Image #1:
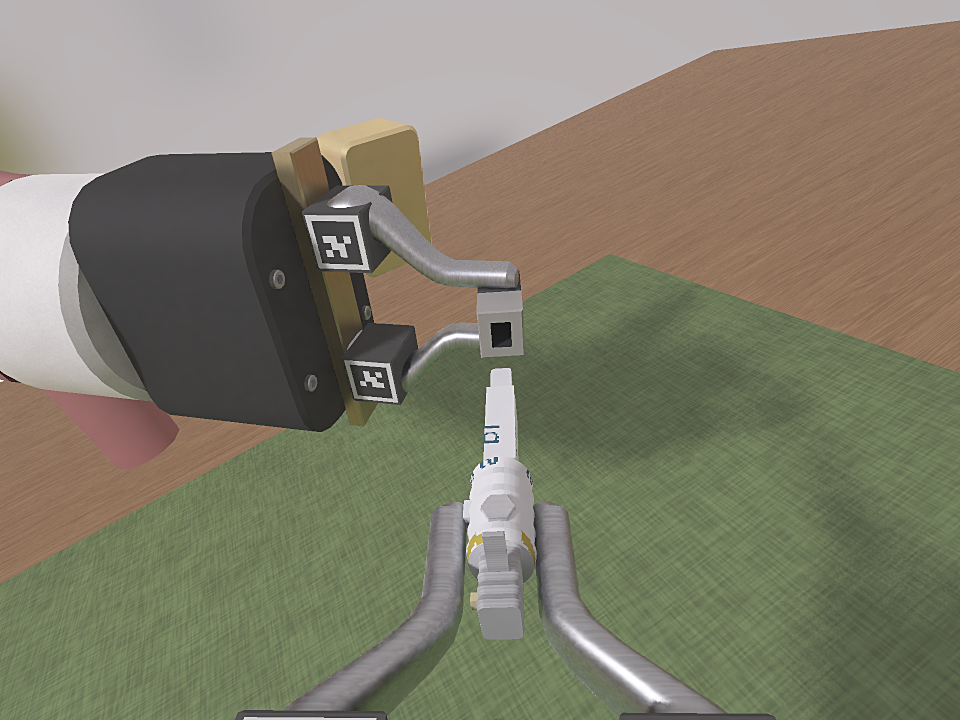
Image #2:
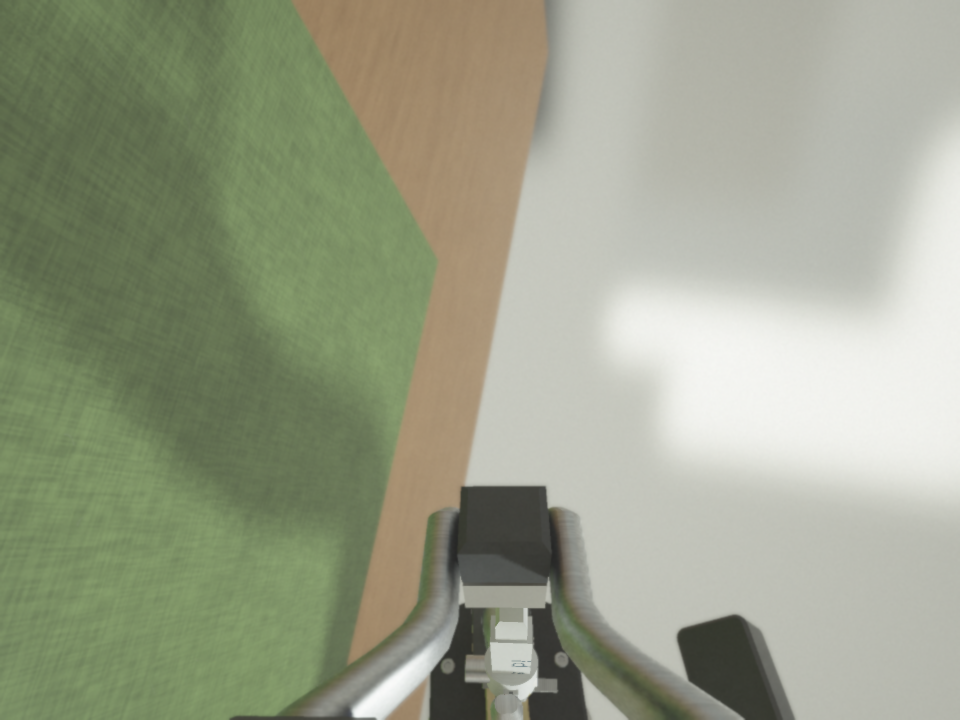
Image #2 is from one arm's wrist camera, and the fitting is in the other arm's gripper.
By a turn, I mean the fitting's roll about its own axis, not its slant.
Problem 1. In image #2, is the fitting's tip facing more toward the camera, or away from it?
Toward
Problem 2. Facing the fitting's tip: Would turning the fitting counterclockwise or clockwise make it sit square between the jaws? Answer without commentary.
Counterclockwise
